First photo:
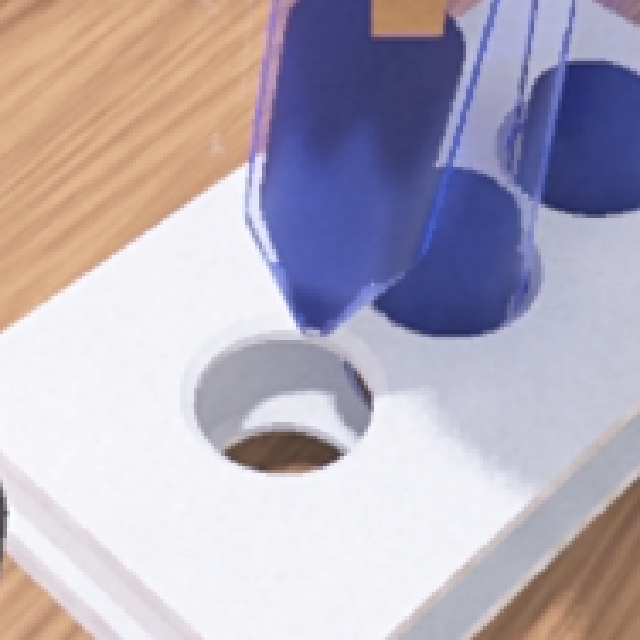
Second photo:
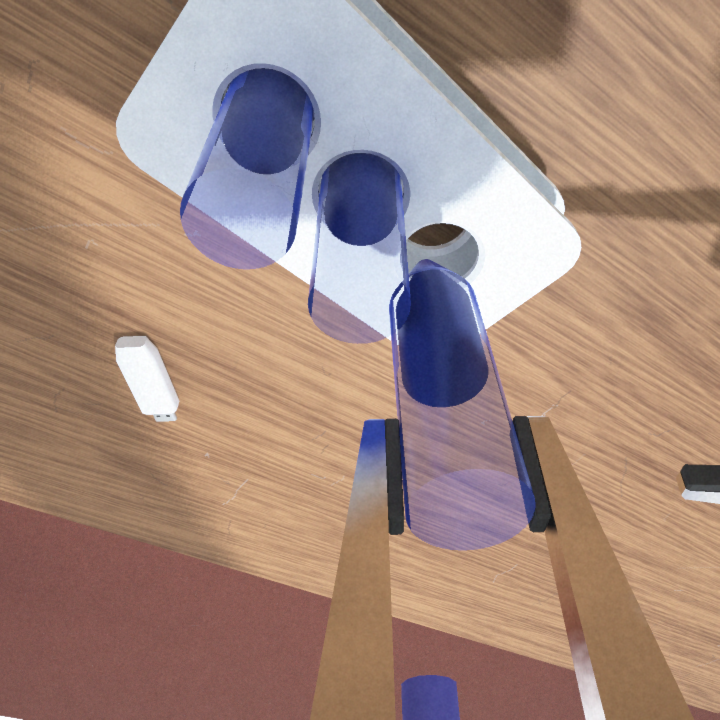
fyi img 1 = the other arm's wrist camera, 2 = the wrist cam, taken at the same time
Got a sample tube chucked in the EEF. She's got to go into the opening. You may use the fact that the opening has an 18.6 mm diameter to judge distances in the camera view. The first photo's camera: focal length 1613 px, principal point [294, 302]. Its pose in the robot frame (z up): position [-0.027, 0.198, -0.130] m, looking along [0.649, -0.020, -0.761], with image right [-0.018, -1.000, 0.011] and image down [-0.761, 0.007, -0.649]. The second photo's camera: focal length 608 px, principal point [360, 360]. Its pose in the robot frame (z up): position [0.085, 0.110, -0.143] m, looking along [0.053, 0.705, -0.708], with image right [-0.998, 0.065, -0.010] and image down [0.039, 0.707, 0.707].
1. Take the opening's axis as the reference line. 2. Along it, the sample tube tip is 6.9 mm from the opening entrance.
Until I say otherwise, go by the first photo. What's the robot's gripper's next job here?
Swing the sample tube's rear end 6° left, pivoting on its leading end. Move the sample tube 3 mm left and 4 mm toward the camera. Then guide it straight in.

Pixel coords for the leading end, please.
[315, 320]

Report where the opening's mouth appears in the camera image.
[284, 392]

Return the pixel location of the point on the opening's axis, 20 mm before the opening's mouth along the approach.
[285, 261]

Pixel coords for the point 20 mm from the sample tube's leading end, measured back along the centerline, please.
[344, 183]

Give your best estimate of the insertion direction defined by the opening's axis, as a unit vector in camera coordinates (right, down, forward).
[-0.01, 0.65, 0.76]

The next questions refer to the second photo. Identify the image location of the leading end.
[425, 267]

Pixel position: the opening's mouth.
[439, 260]

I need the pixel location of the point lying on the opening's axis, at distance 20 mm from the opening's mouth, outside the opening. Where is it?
[447, 316]

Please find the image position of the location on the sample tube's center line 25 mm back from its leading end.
[437, 333]

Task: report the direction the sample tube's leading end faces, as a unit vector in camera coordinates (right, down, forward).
[-0.01, -0.62, 0.78]

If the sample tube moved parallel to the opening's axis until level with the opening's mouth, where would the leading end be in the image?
[423, 250]

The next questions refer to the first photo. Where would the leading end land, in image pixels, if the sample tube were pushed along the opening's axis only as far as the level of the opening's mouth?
[314, 362]
